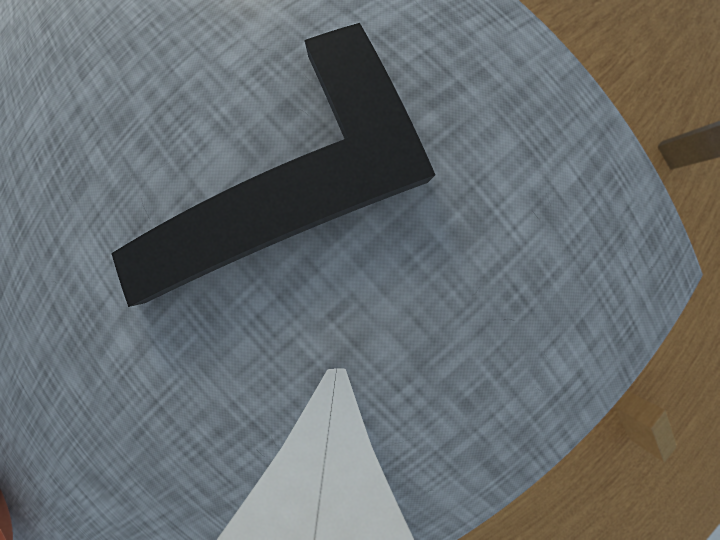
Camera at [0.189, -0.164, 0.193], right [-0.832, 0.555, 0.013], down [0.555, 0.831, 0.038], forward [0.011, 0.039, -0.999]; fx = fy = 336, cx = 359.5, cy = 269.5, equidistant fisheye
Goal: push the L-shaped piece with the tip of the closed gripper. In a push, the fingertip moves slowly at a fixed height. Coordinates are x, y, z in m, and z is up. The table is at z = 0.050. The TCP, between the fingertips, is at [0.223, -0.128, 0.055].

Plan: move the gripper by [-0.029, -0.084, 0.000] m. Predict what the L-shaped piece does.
It slides along with almost no turn.
